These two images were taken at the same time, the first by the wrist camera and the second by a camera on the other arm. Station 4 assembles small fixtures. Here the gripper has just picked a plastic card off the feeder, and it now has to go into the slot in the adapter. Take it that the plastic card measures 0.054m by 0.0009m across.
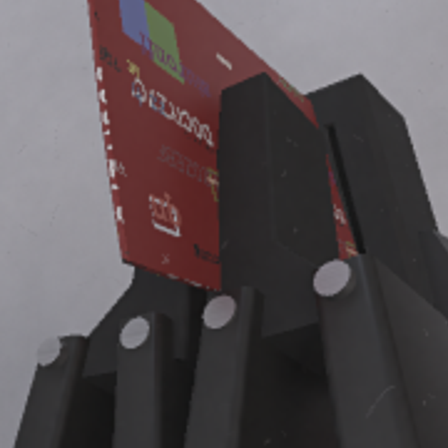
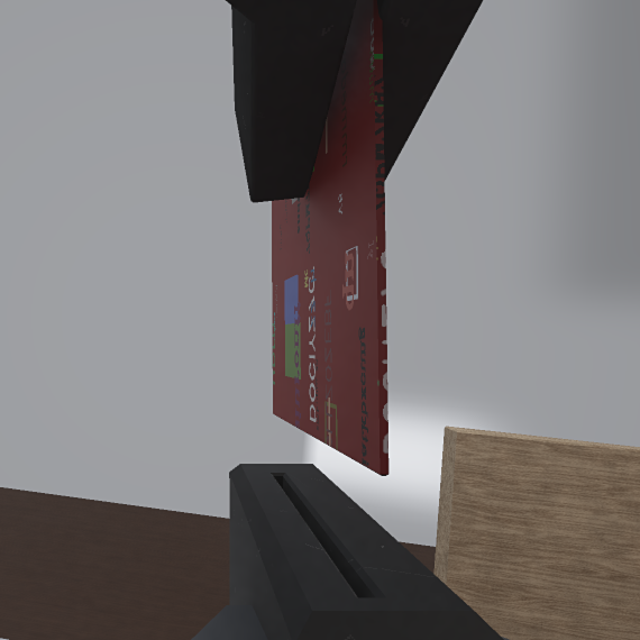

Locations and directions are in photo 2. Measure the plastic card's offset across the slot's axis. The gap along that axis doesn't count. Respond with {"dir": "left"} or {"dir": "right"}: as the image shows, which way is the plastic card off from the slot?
{"dir": "right"}

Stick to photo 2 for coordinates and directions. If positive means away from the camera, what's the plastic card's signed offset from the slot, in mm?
+2.9 mm
